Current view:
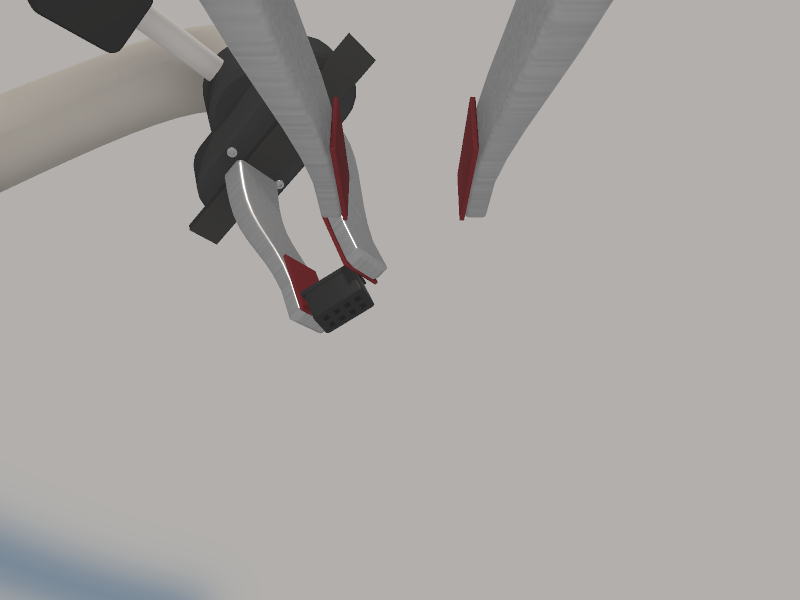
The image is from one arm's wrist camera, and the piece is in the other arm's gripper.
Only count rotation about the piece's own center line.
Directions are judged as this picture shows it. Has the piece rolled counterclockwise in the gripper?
no

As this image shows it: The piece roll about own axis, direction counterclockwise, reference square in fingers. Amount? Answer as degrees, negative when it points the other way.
-19
